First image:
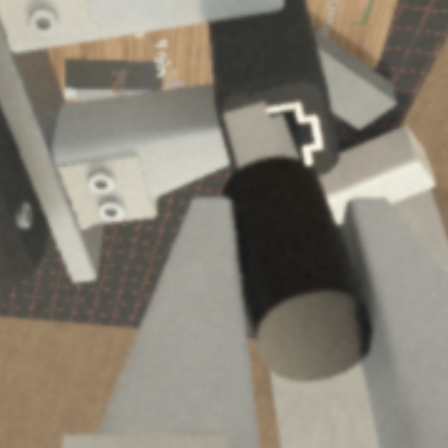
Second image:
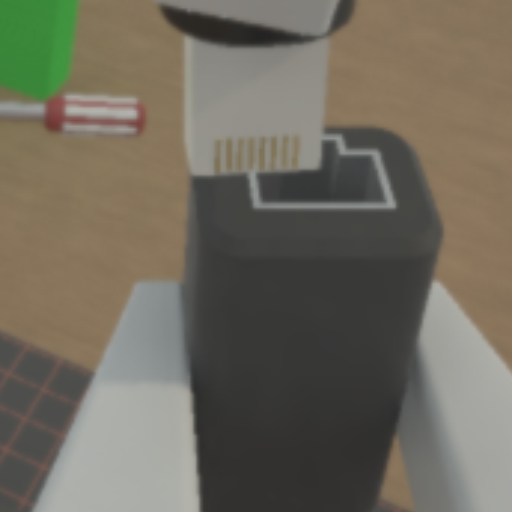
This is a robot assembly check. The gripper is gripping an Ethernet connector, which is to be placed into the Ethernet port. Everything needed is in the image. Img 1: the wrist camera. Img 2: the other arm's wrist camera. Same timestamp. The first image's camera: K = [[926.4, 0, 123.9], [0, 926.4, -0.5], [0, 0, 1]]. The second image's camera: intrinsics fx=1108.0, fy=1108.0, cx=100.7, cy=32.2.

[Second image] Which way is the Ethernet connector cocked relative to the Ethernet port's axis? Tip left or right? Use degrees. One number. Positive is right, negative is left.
3
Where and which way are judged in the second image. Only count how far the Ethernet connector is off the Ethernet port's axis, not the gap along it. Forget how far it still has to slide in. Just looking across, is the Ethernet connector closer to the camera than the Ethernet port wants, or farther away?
closer
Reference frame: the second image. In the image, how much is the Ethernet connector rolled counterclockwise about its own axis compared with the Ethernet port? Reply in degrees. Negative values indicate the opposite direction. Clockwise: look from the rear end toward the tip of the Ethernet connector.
3
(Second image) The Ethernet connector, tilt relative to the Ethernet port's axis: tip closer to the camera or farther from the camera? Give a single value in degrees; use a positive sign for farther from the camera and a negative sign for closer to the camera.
-6
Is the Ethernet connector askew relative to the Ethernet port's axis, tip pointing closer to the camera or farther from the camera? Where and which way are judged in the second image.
Closer
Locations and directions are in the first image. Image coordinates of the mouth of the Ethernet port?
(279, 138)
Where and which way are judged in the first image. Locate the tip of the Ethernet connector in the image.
(251, 134)
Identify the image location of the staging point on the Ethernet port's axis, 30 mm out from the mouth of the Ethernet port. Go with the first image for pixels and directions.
(303, 280)
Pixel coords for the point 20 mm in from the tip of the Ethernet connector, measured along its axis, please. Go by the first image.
(279, 222)
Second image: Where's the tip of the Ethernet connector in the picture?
(250, 153)
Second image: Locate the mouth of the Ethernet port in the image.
(318, 178)
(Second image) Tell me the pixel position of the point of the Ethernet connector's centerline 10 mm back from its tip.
(253, 59)
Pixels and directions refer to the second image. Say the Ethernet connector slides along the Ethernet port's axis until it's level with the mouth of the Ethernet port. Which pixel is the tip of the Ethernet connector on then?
(244, 206)
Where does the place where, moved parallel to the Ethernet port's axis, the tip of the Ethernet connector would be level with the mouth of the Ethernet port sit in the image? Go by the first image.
(248, 107)
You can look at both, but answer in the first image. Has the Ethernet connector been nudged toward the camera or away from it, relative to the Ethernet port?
Toward it
